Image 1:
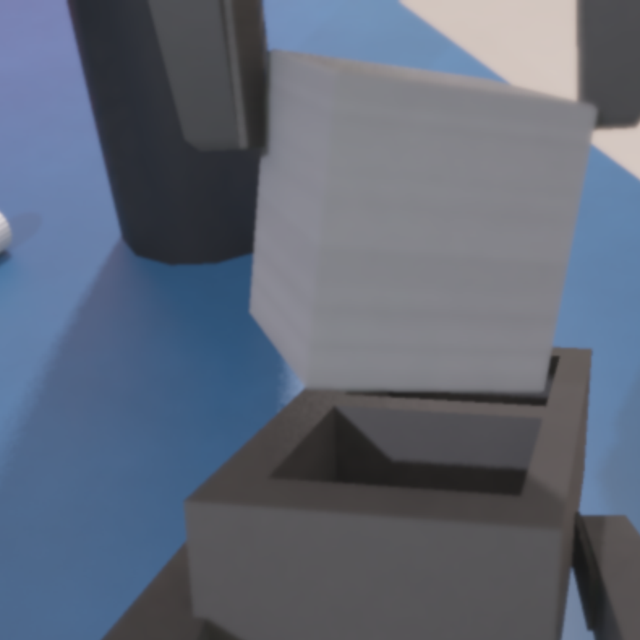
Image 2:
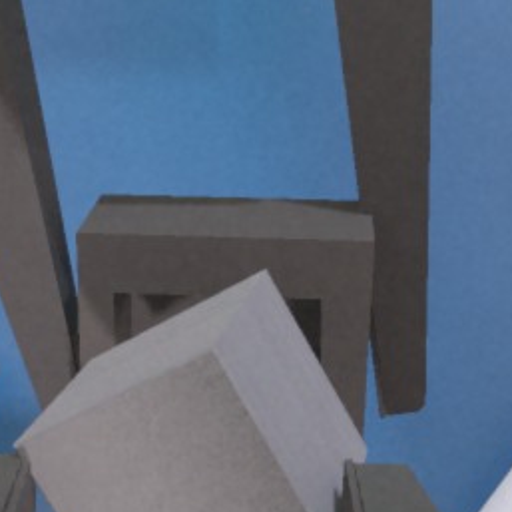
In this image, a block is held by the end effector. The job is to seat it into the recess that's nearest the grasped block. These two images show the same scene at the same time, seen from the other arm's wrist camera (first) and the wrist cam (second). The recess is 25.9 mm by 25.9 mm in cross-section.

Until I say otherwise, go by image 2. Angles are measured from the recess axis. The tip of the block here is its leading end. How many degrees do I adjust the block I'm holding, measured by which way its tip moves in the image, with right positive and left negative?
-8°
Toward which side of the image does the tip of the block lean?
Right
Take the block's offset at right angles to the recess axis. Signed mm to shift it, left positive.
1.7 mm
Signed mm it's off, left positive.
-1.7 mm
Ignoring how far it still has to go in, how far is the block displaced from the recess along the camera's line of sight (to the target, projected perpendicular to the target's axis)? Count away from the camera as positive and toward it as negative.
-3.8 mm
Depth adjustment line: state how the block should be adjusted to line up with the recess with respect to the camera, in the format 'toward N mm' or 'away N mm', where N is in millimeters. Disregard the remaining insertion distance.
away 3.8 mm
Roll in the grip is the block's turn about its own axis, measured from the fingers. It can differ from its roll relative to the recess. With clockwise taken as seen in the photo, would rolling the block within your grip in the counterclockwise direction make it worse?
Yes
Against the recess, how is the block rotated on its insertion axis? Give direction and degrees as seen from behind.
Anticlockwise 31°
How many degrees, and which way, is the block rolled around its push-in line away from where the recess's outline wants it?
31° counterclockwise.
